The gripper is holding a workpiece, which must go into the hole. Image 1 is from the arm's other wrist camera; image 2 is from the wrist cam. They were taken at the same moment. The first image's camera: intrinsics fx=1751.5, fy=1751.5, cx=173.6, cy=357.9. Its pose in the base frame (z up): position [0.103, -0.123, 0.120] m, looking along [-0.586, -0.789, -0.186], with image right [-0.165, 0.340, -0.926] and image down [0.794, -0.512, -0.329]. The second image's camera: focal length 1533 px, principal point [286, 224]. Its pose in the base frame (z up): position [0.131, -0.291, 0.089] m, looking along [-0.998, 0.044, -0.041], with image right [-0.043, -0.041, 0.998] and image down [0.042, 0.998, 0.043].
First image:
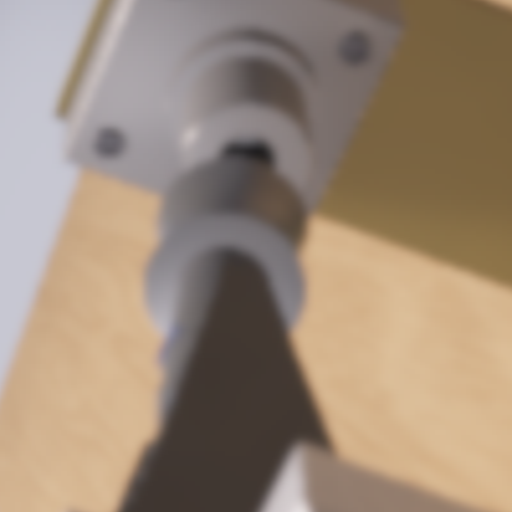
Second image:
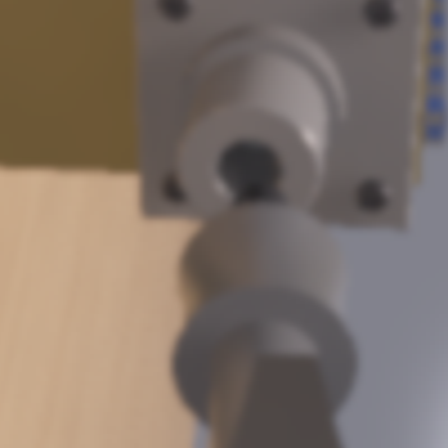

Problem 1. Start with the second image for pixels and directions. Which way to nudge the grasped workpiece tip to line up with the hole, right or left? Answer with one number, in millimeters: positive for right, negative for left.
-2

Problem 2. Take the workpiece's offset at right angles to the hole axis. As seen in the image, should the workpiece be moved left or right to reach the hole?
Left

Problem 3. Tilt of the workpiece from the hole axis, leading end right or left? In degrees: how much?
left, 5 degrees

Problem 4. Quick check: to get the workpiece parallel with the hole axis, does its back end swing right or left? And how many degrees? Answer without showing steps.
left, 5 degrees
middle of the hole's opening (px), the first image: [247, 164]
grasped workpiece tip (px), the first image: [238, 177]
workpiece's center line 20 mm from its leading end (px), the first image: [230, 241]
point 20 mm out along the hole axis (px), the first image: [252, 232]
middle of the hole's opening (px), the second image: [248, 171]
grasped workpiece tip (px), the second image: [259, 209]
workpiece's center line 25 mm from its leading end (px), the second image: [263, 322]
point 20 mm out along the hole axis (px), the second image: [234, 248]
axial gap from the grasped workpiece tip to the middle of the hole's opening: 8 mm
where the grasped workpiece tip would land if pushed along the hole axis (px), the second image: [264, 180]
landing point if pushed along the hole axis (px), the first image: [237, 152]
